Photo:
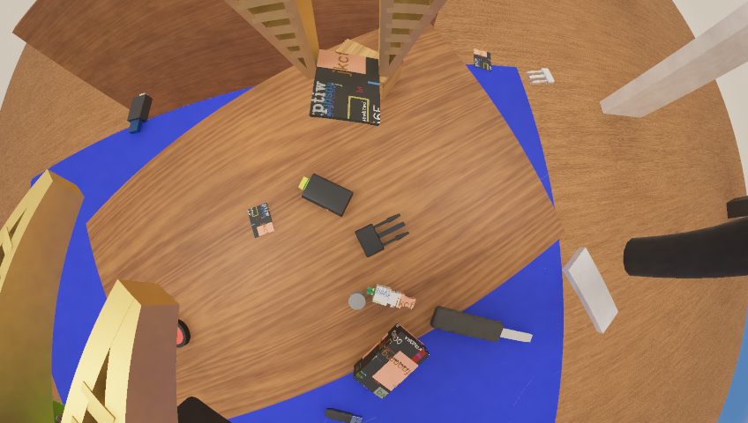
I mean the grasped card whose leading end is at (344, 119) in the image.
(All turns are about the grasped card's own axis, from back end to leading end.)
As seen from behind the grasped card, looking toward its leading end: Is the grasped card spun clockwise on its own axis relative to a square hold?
No

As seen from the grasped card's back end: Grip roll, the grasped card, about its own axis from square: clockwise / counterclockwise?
Counterclockwise
